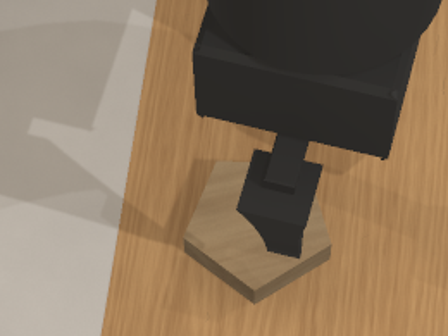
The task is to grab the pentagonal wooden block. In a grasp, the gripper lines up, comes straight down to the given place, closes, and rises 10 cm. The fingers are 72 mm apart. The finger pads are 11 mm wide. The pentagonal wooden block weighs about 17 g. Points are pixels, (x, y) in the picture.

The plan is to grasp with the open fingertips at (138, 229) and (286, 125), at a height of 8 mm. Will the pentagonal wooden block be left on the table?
Yes.
